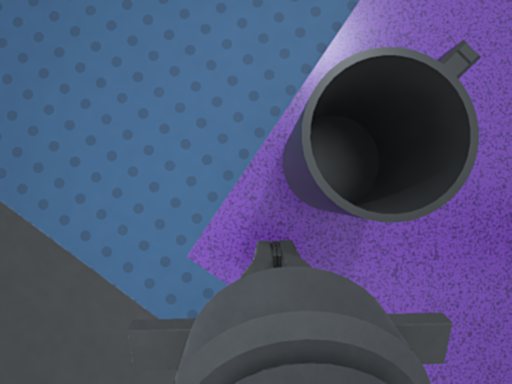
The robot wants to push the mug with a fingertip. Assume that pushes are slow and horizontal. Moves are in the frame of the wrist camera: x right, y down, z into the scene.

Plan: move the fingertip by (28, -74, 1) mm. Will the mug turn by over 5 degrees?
Yes.

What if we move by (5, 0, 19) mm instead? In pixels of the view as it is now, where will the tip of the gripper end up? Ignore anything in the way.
(280, 247)

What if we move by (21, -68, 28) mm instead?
(299, 153)
